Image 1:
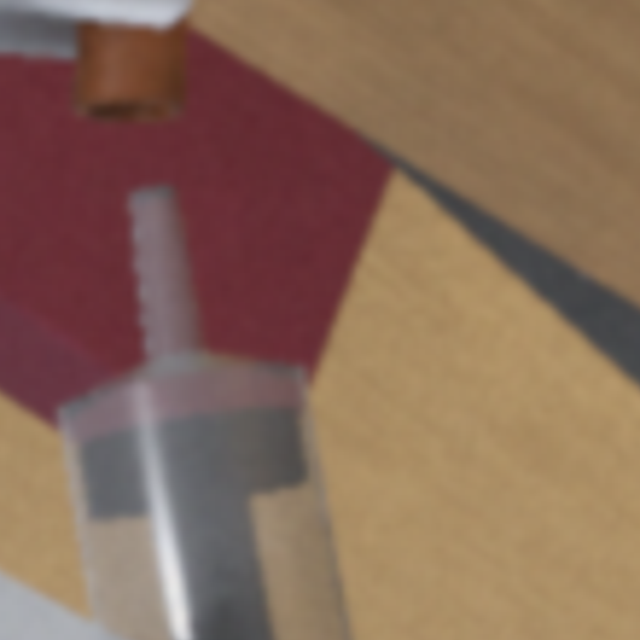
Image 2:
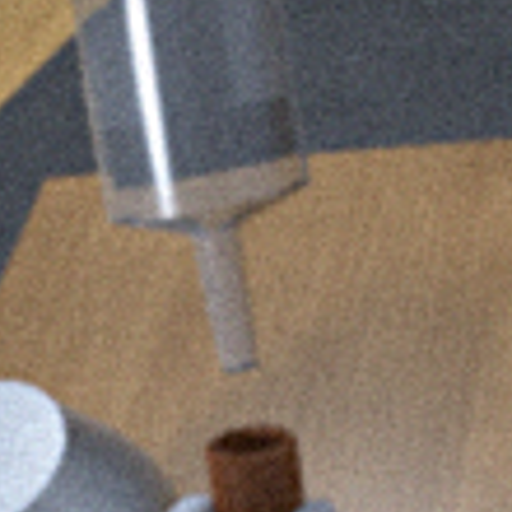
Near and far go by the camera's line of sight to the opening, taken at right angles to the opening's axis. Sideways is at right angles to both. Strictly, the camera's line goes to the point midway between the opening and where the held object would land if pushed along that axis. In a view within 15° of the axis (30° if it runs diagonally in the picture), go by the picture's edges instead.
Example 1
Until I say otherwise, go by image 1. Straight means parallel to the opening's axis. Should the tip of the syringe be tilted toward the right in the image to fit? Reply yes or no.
yes

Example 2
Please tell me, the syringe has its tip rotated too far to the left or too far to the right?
Too far to the left.

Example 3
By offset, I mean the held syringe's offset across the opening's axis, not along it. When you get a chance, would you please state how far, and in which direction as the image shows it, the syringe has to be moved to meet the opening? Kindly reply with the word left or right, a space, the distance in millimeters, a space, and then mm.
left 3 mm

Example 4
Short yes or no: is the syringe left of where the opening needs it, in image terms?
No
